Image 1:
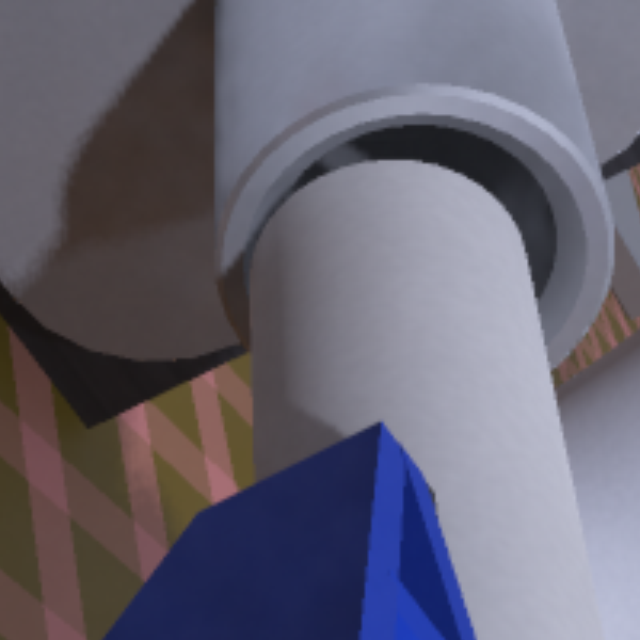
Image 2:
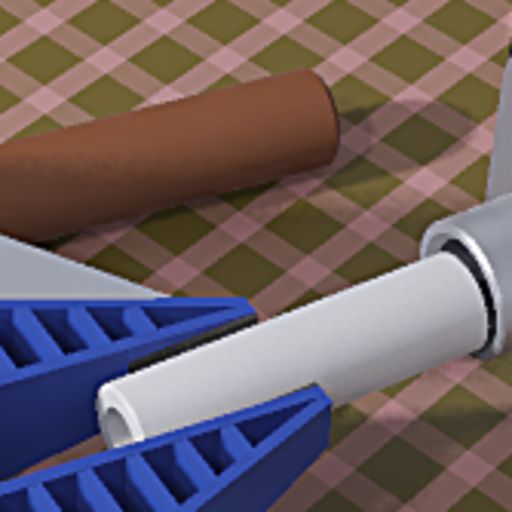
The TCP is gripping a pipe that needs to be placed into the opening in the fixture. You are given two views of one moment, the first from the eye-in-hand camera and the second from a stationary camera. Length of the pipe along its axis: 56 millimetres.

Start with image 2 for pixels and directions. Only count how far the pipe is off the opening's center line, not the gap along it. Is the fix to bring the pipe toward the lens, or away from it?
Toward the lens, 1.3 mm.
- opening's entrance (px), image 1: (415, 263)
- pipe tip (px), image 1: (388, 279)
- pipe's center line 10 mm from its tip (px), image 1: (400, 387)
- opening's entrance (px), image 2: (460, 292)
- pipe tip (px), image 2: (458, 301)
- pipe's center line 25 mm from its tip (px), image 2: (313, 359)
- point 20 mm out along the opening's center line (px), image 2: (344, 339)
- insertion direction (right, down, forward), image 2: [0.87, -0.32, 0.38]
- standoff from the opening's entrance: 0.1 mm
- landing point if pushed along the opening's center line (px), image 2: (459, 301)
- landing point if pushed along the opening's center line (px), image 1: (388, 278)
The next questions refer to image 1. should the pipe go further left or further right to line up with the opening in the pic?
further right
